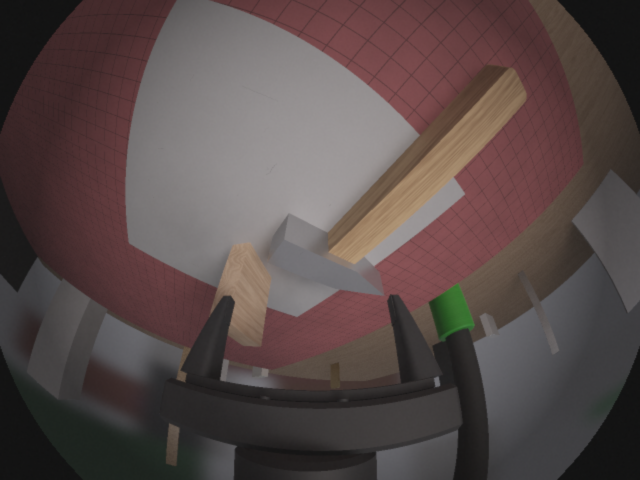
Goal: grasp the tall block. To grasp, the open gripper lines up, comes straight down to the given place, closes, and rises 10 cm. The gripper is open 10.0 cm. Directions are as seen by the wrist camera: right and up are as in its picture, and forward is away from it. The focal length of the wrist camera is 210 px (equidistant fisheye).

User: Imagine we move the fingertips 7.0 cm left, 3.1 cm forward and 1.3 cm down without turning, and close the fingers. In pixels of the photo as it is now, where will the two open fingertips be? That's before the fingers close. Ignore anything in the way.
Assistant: (180, 296) and (284, 304)

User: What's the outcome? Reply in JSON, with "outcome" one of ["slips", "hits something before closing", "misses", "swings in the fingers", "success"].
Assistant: {"outcome": "success"}
